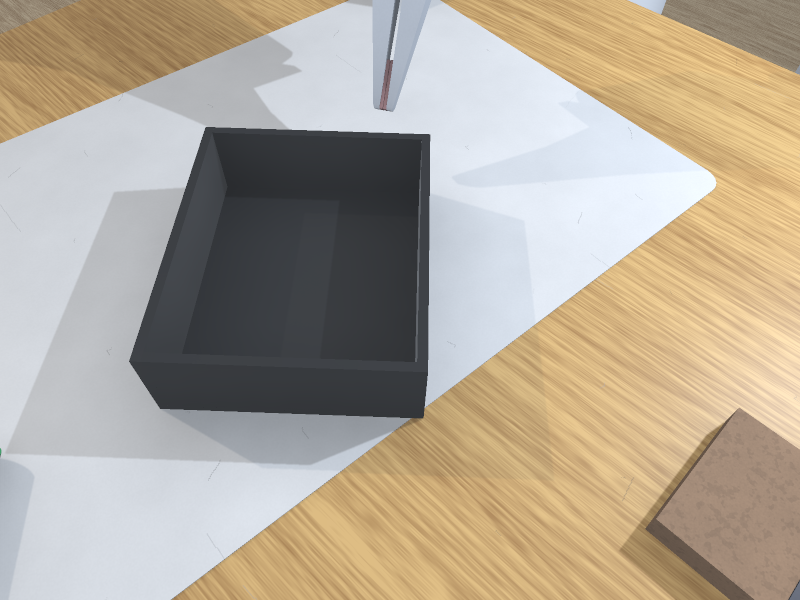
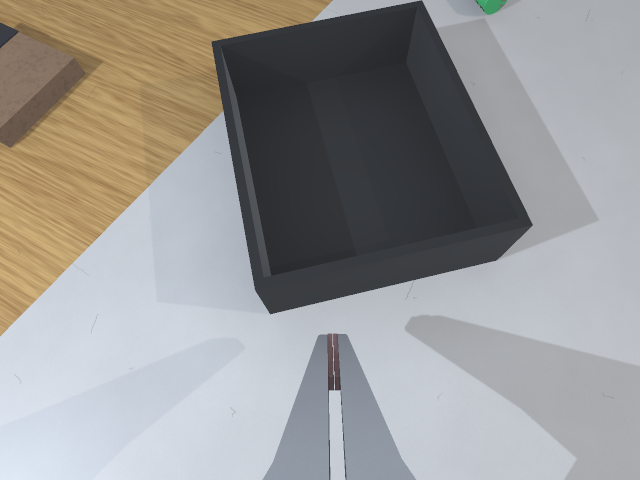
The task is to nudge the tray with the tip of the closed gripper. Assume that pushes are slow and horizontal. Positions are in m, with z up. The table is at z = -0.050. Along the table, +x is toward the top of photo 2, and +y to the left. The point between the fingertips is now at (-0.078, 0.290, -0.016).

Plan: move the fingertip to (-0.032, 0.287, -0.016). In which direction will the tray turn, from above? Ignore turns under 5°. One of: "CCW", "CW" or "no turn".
no turn

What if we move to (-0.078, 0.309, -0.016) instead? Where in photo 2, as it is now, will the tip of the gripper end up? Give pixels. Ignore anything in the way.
(277, 340)
